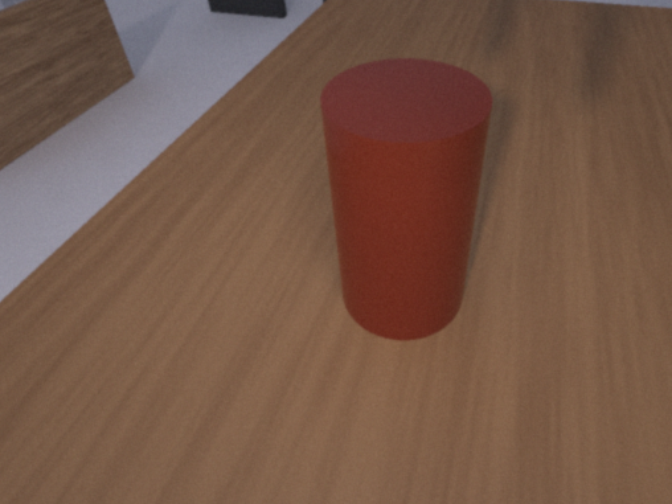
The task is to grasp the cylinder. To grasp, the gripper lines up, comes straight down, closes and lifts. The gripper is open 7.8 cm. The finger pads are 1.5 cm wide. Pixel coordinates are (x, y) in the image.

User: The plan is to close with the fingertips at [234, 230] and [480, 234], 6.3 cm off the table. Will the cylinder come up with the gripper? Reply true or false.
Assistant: false
